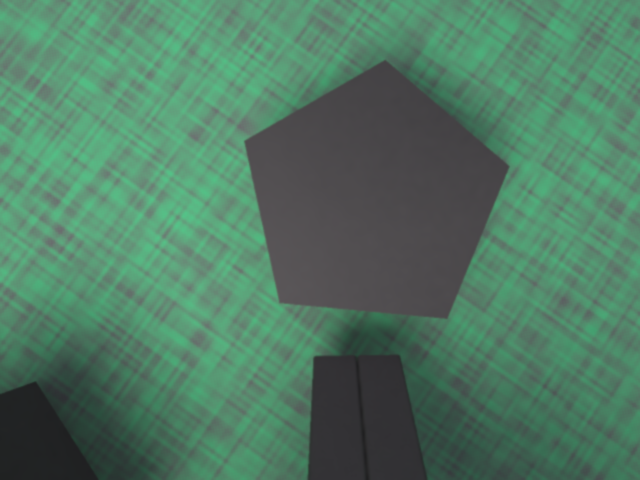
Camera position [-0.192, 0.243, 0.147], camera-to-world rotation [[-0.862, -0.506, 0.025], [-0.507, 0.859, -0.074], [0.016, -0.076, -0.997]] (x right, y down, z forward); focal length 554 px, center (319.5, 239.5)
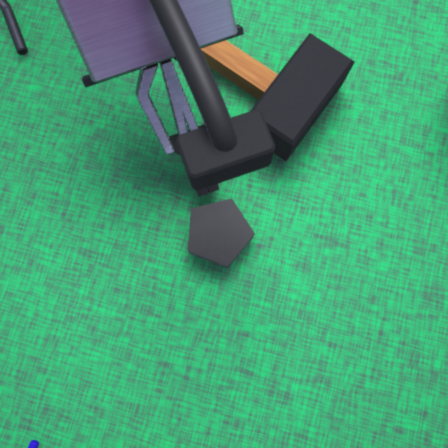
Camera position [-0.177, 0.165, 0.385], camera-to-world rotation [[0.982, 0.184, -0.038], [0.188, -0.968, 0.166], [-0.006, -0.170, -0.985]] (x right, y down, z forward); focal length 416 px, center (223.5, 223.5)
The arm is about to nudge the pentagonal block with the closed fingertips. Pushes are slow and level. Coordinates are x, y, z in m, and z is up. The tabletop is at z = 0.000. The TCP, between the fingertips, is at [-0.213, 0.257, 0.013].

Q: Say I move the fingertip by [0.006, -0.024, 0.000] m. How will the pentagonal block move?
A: It slides, and turns counterclockwise by about 5° (seen from above).

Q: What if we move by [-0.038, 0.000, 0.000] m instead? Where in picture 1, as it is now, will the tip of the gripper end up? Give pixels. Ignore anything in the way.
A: [493, 459]

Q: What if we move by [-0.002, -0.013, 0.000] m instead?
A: [391, 333]
